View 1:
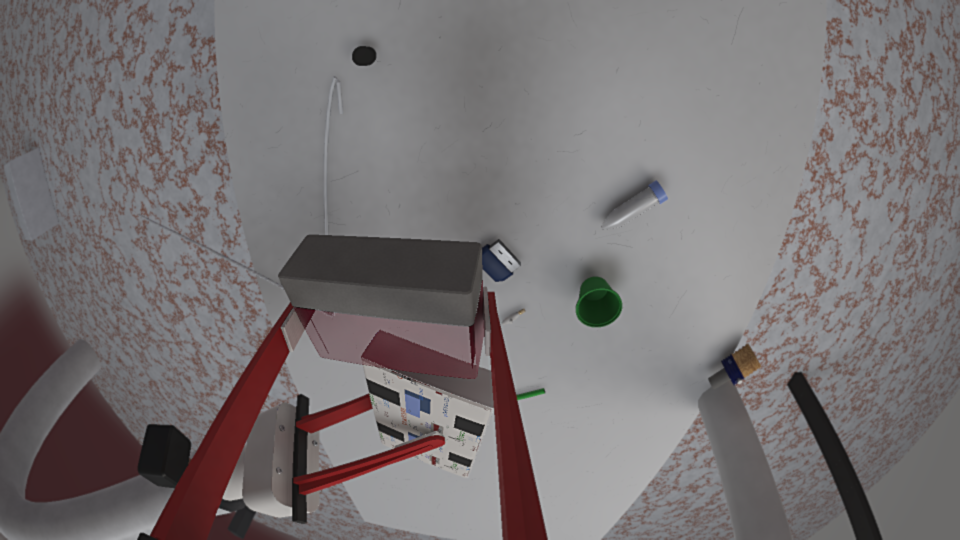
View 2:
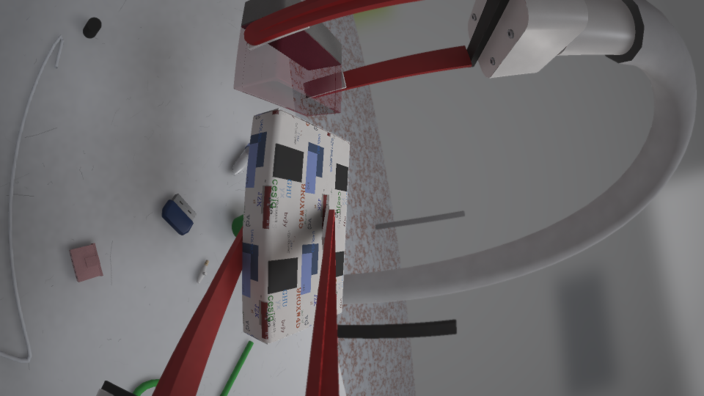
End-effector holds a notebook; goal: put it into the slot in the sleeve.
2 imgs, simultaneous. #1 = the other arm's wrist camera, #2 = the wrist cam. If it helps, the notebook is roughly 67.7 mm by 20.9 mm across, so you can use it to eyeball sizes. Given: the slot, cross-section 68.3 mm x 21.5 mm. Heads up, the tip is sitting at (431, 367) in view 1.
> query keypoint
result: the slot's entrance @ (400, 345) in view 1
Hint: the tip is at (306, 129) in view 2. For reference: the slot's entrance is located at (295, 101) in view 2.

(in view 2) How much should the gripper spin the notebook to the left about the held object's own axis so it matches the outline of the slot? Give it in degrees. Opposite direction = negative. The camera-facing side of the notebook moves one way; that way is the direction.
-11
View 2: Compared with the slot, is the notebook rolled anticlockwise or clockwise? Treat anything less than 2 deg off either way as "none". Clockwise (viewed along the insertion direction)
anticlockwise
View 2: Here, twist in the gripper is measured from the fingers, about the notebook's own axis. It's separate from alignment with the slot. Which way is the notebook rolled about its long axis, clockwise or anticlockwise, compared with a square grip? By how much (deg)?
31 deg anticlockwise
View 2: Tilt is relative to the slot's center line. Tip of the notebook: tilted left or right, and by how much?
Right by 4°
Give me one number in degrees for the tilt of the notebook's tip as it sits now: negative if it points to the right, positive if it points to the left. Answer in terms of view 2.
-4°
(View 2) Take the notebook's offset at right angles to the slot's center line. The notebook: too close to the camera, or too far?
Too far
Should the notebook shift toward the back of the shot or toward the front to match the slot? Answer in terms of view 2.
Toward the front
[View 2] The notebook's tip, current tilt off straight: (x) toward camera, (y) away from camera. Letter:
y
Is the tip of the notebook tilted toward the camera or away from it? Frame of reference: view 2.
away
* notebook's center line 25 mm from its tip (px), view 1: (430, 392)
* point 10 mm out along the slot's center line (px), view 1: (404, 358)
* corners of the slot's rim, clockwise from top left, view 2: (239, 88), (275, 80), (336, 112), (307, 115)
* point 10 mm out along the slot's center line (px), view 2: (294, 118)
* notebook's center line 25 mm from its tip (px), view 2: (303, 171)
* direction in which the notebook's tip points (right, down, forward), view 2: [0.05, -1.00, 0.08]
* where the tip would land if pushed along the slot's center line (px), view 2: (307, 106)
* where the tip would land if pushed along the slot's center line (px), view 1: (427, 349)
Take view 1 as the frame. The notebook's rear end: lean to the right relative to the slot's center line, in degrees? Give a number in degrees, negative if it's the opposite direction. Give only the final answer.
-8
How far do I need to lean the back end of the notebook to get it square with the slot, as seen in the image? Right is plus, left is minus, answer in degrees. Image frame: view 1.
8°
